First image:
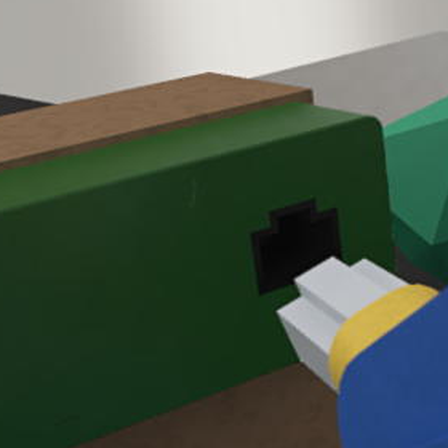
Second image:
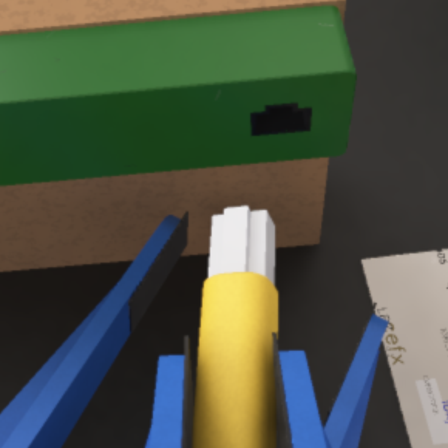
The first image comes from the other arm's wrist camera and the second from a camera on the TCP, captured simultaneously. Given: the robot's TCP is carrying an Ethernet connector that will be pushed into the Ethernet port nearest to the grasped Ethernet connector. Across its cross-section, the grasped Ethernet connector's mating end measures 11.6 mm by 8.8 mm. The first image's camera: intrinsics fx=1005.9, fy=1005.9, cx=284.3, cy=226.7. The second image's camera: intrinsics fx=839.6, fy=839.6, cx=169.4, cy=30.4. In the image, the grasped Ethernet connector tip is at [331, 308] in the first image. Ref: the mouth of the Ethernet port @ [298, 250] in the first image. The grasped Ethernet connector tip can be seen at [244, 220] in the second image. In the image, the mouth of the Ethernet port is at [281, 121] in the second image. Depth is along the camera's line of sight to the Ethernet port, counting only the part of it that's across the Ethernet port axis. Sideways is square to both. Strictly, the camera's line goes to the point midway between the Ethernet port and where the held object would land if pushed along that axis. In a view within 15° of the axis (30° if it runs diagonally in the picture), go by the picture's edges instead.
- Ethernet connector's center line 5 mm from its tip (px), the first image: [350, 322]
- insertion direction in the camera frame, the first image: [-0.51, -0.20, 0.83]
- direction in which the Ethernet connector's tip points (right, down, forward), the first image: [-0.37, -0.23, 0.90]
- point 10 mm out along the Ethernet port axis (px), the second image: [287, 157]
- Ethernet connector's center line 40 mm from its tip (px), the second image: [235, 418]
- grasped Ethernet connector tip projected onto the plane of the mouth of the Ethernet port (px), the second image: [230, 119]
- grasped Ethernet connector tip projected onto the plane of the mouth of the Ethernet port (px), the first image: [222, 254]
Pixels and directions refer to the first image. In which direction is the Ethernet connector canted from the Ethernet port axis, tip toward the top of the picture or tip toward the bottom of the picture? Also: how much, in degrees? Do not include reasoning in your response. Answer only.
up, 5°
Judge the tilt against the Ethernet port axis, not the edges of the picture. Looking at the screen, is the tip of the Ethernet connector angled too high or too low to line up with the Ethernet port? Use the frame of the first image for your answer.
Too high
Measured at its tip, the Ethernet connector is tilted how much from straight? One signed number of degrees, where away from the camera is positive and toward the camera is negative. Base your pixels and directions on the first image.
+7°
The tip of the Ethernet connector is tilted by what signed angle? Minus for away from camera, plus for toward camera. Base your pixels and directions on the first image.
-7°
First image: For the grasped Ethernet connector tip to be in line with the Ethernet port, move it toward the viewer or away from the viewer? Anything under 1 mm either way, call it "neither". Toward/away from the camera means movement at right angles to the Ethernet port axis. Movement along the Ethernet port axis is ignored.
away
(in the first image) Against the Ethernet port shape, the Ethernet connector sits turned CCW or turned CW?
CCW
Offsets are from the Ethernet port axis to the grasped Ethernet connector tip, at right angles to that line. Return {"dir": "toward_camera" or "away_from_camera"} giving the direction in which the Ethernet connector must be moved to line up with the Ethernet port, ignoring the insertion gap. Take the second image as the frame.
{"dir": "away_from_camera"}
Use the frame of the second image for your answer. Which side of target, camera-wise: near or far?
Near.
